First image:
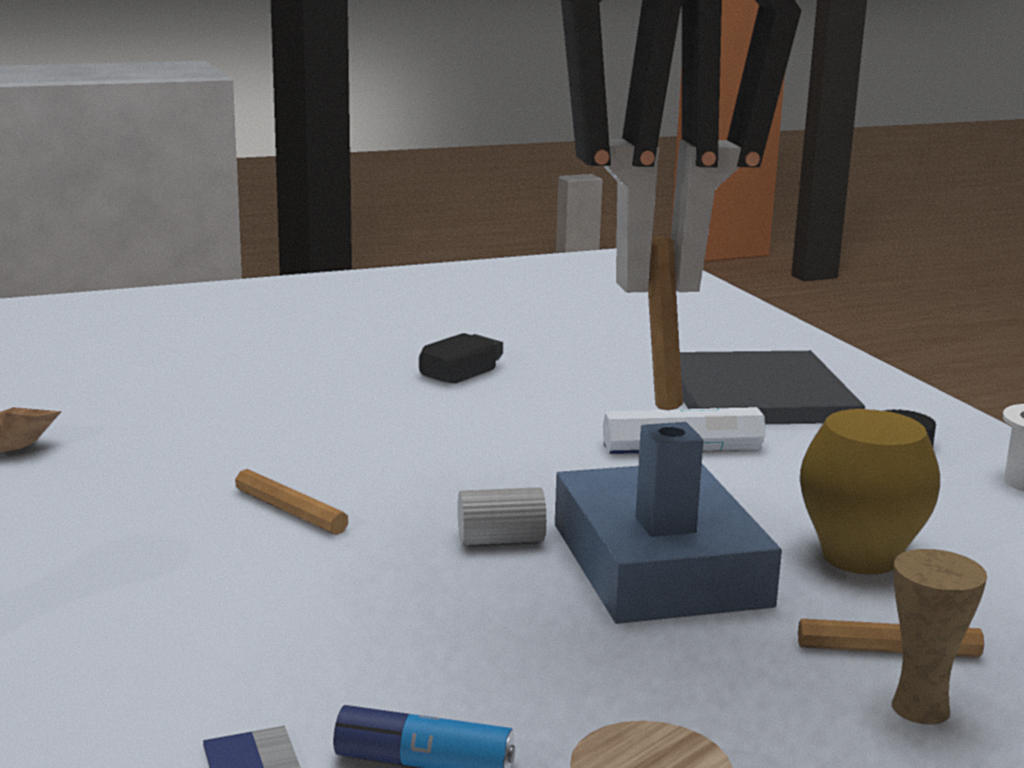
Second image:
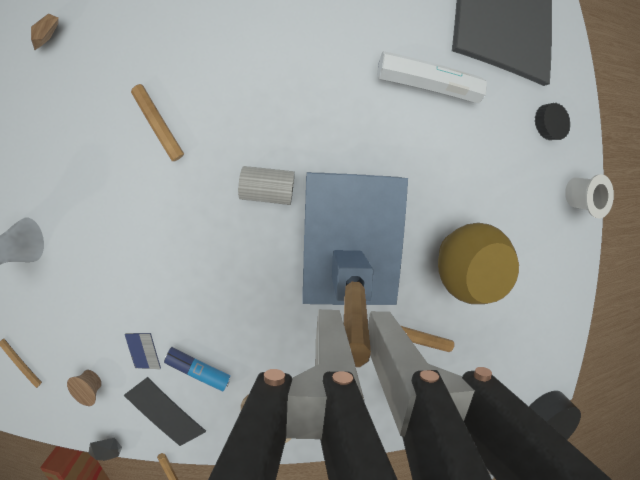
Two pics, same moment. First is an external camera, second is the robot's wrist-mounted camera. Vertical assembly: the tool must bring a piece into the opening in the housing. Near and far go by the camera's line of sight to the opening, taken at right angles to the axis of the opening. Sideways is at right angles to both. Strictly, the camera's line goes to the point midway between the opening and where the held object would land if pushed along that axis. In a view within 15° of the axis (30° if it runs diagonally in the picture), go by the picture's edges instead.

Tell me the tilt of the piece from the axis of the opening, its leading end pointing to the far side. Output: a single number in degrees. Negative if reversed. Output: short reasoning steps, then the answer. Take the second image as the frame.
Leading end at (354, 290)
50 mm back along its center line: (355, 341)
If it were straight, that would be at (373, 341)
The difference has a component of 6.2 px to the near side
At about 2.51 px/mm, that's 6.2 / 2.51 = 2.5 mm
Its rear end leans asin(2.5 / 50) = 3° that way, so its leading end points to the far side
Final answer: +3
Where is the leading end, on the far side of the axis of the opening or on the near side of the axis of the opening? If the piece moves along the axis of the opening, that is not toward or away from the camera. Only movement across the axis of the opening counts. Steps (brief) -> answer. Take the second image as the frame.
The second image: leading end at (354, 290), opening at (355, 285)
The first image: leading end at (669, 405), opening at (671, 431)
Let g be the gap along the axis, d the offset away from the second image's camera, and s the offset to the right in the second image
s ≈ -1.1 mm
In the second image it looks 2.4 mm out along the axis: 0.36 g + 0.93 d + 0.01 s = 2.4
In the first image it looks 8.9 mm out along the axis: 0.93 g - 0.26 d + 0.26 s = 8.9
Solving: g = 9.6 mm, d = -1.1 mm
Final answer: near side
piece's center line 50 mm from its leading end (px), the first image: (660, 268)
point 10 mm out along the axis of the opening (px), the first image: (673, 405)
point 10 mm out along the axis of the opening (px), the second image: (357, 292)
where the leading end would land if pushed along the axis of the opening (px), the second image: (352, 283)
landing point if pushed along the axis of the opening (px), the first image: (667, 431)
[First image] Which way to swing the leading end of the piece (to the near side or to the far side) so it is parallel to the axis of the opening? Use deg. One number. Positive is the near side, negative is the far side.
+2
